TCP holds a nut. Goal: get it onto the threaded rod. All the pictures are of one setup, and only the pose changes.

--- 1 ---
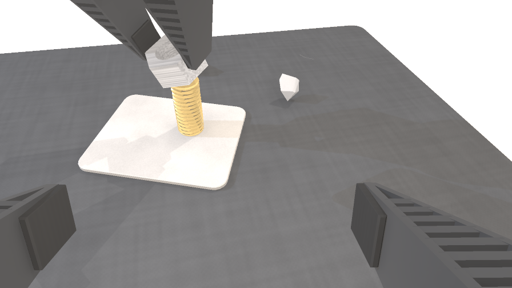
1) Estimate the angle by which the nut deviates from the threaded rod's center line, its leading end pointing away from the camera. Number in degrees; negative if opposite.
5

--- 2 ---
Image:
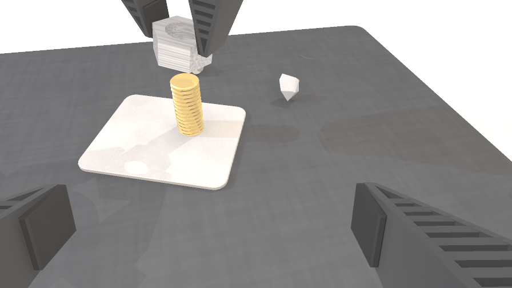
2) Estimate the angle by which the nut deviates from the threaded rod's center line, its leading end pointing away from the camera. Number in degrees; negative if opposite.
4

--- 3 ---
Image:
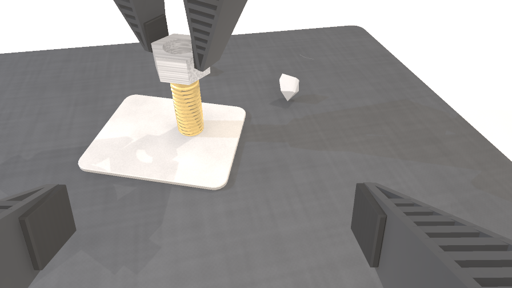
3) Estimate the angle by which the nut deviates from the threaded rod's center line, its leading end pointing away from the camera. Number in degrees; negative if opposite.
0

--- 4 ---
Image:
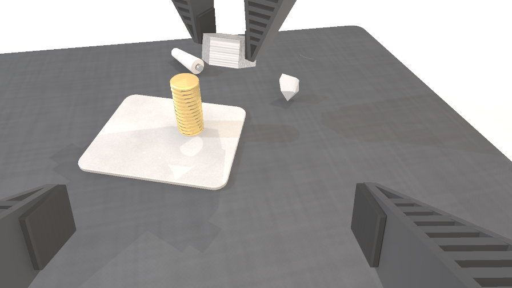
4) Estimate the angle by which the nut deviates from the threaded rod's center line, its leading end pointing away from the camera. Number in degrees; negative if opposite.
-20

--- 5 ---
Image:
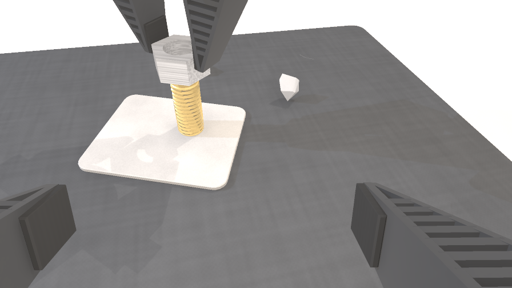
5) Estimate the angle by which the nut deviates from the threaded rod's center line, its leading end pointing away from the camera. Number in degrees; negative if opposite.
0

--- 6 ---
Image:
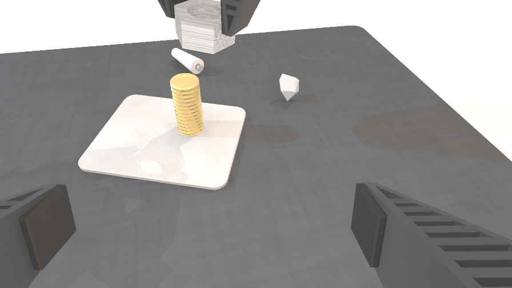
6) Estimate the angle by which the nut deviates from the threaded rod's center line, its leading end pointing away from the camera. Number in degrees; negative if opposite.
4

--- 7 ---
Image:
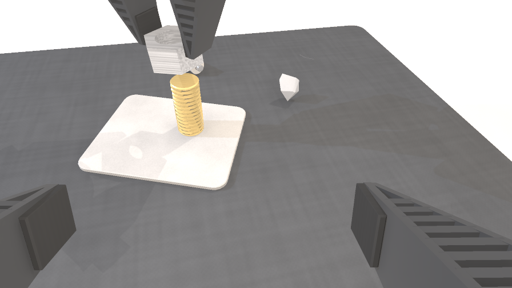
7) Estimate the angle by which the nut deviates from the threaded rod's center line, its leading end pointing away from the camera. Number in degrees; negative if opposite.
-1
